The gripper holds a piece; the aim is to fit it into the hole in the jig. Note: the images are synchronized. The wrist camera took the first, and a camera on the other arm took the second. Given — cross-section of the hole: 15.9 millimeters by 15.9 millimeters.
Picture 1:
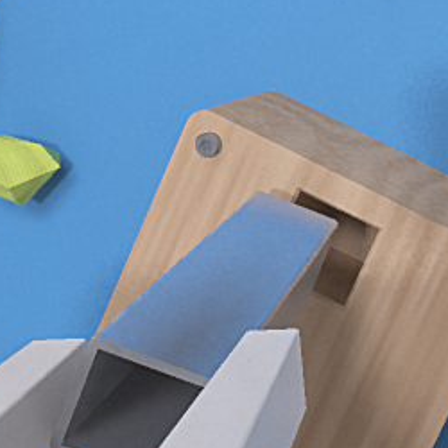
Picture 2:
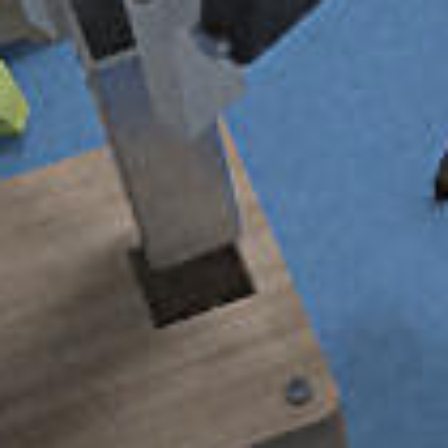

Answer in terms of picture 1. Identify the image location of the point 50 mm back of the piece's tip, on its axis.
[141, 408]
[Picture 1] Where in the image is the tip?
[282, 244]
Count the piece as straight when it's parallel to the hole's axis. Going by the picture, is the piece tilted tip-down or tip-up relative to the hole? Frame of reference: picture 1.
tip-up
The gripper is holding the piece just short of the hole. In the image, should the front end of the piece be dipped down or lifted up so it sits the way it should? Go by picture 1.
down
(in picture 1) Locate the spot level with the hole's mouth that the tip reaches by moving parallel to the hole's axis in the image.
[301, 231]
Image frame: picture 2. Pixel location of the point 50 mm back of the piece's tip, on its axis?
[127, 18]
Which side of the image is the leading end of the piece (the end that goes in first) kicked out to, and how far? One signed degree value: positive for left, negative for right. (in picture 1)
7°
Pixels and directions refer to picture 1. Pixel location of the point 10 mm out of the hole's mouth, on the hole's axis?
[297, 268]
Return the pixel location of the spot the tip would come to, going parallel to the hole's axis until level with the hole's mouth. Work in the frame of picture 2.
[192, 247]
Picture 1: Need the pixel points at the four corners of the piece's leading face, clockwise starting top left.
[255, 188], [340, 221], [308, 298], [224, 266]
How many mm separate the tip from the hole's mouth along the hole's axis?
7.7 mm
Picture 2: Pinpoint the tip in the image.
[183, 216]
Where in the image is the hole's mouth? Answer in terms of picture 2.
[191, 271]
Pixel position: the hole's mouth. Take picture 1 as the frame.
[320, 249]
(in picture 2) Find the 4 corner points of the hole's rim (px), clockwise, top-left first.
[130, 251], [225, 218], [254, 292], [156, 327]
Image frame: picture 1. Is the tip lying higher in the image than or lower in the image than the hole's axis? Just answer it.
Higher
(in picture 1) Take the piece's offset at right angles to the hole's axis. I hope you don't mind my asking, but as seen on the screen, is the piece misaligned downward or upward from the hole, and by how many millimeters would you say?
Upward, 3.3 mm
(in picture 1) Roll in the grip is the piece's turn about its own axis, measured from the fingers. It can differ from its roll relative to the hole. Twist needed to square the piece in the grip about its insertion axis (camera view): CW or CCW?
CCW
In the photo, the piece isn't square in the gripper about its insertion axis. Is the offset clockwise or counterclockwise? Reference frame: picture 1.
Clockwise
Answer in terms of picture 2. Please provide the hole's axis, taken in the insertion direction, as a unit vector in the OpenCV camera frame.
[0.08, 0.68, 0.73]
